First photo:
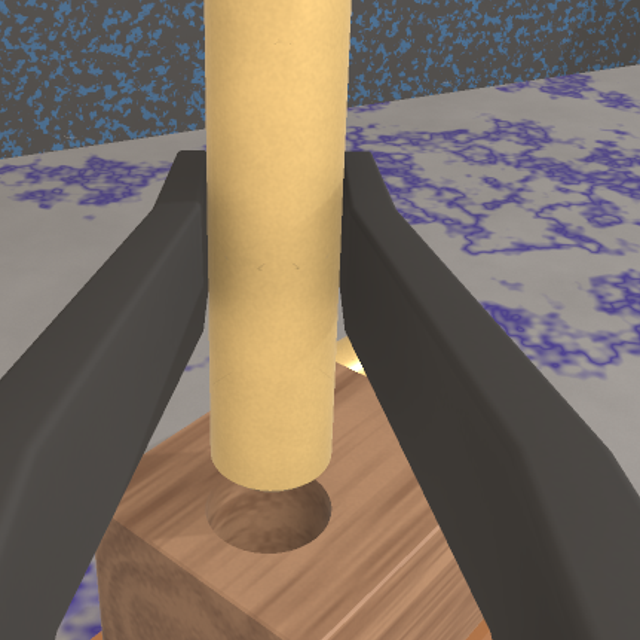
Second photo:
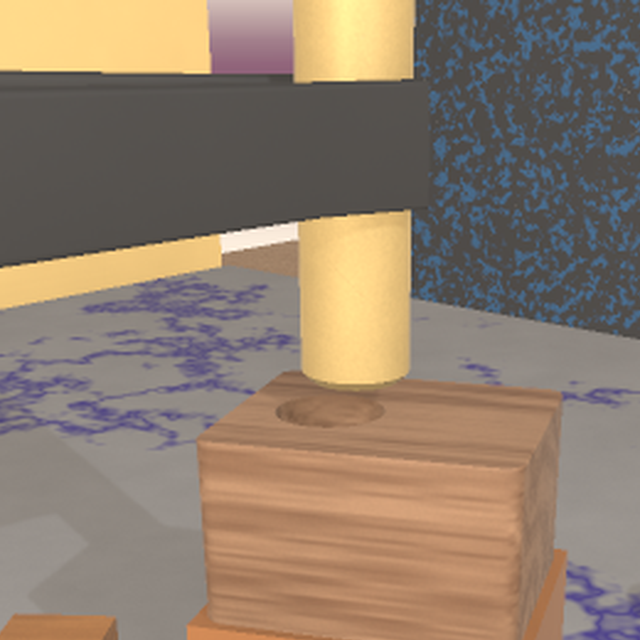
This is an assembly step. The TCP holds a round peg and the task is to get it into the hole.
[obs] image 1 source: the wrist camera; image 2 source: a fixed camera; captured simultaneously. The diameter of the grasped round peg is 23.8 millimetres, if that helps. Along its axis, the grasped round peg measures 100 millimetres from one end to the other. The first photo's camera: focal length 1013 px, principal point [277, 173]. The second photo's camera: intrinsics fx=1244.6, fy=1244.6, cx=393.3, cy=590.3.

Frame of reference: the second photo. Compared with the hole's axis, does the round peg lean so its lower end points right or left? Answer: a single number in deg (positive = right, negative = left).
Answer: 0
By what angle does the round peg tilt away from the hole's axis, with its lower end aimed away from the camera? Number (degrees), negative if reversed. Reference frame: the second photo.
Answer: 1
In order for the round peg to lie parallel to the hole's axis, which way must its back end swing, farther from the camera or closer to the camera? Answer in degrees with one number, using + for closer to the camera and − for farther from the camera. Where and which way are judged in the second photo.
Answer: -1
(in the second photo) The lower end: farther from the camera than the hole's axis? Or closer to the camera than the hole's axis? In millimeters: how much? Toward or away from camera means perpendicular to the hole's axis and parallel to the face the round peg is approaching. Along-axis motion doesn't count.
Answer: 2.1 mm farther
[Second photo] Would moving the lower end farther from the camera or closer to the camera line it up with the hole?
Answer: closer
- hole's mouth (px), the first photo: [268, 506]
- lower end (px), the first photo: [270, 457]
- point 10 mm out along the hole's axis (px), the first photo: [268, 465]
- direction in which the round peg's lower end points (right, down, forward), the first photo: [-0.01, 0.92, 0.39]
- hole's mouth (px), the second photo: [330, 410]
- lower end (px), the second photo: [355, 377]
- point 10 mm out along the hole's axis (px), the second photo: [329, 366]
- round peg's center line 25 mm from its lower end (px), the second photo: [355, 263]
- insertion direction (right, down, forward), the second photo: [0.00, 0.90, 0.43]
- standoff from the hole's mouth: 6.9 mm
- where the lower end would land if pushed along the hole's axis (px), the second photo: [356, 407]
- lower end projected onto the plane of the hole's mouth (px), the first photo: [270, 485]
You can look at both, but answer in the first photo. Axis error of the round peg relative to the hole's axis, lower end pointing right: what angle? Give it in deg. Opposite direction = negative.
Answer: -1
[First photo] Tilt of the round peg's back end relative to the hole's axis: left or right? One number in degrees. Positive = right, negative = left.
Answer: 1
